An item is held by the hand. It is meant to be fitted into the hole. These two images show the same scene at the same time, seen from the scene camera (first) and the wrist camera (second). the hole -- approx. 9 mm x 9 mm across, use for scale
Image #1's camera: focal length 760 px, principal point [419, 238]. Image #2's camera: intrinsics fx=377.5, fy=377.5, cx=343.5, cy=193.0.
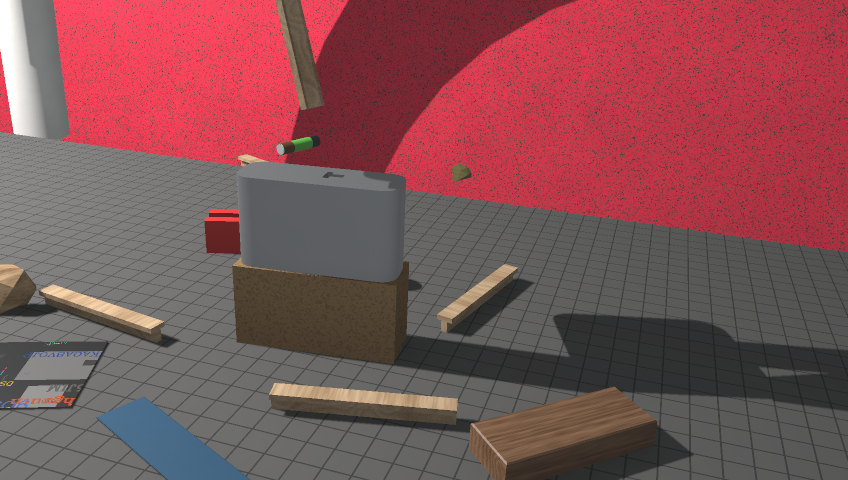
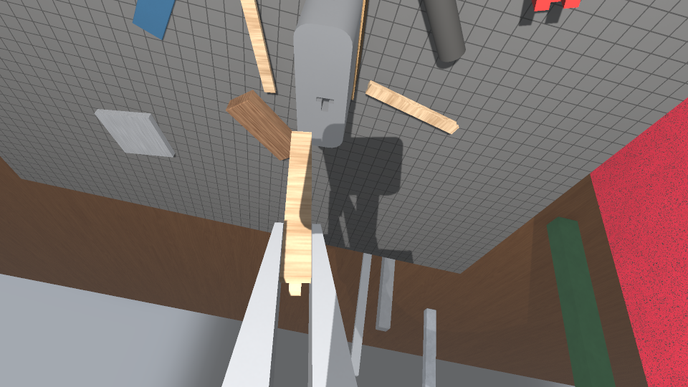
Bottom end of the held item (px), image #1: [314, 107]
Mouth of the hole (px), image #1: [334, 175]
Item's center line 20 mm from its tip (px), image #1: [303, 61]
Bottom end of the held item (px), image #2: [301, 140]
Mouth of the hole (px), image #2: [324, 105]
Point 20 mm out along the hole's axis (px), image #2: [317, 133]
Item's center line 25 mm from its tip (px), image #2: [299, 174]
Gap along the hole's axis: 32 mm
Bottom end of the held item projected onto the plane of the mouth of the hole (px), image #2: [314, 92]
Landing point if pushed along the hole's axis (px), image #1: [314, 177]
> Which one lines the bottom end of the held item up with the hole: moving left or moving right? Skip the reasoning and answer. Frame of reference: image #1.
Right
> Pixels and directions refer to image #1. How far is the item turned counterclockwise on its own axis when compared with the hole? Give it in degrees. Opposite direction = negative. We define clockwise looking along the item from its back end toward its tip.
-1
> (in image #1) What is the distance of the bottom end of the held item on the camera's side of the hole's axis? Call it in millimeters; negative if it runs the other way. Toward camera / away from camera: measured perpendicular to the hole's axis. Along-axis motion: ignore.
+3
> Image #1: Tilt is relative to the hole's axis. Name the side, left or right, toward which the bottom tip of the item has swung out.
right
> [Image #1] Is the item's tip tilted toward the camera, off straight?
Yes.
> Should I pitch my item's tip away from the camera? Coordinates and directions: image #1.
Yes.
